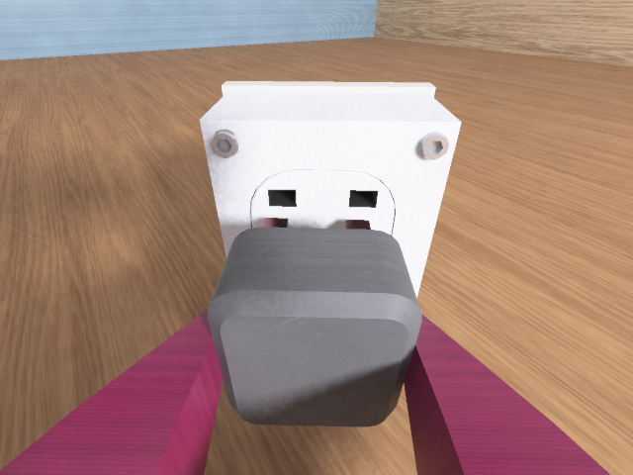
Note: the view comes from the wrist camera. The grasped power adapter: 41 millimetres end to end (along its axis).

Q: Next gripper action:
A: Shift the grasped power adapter 1.7 mm right and 6.4 mm closer to the camera. Then push it straight in.
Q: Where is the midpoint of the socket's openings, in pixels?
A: [322, 227]
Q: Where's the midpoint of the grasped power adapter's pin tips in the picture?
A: [316, 251]
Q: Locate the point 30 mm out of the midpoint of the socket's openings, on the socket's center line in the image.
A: [322, 305]
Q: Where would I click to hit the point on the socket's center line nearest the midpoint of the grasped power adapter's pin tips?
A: [322, 233]
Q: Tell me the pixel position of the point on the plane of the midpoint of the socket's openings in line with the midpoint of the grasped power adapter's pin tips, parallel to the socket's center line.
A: [316, 245]
